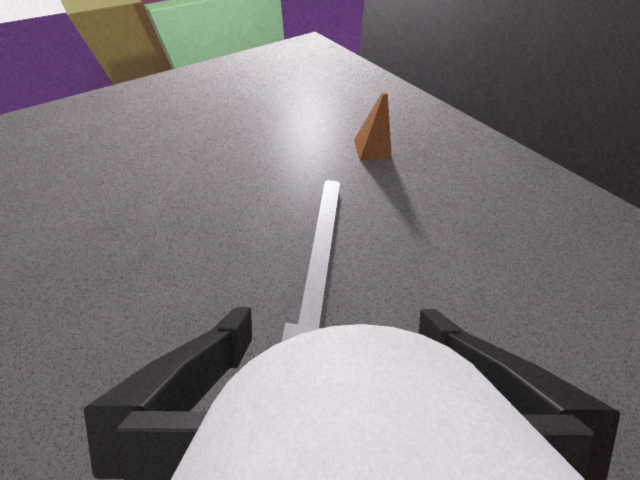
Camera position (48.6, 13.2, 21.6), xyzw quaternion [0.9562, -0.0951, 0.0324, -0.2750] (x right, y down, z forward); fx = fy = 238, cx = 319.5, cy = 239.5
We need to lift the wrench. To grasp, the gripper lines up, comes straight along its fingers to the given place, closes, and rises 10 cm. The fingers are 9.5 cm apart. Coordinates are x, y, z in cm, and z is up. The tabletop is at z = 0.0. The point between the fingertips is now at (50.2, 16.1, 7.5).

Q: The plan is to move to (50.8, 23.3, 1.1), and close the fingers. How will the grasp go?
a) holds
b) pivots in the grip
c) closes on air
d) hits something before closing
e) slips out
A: a

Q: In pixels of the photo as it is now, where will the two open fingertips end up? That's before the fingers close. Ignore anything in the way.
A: (269, 262) and (368, 263)

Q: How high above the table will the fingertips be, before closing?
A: 1.1 cm

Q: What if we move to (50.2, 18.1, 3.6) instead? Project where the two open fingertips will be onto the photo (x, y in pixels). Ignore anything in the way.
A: (262, 309) and (388, 310)

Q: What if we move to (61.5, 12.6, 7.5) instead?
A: (463, 348) and (637, 349)

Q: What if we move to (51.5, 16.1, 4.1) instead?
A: (281, 331) and (417, 333)

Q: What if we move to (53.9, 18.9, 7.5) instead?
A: (307, 268) and (453, 269)
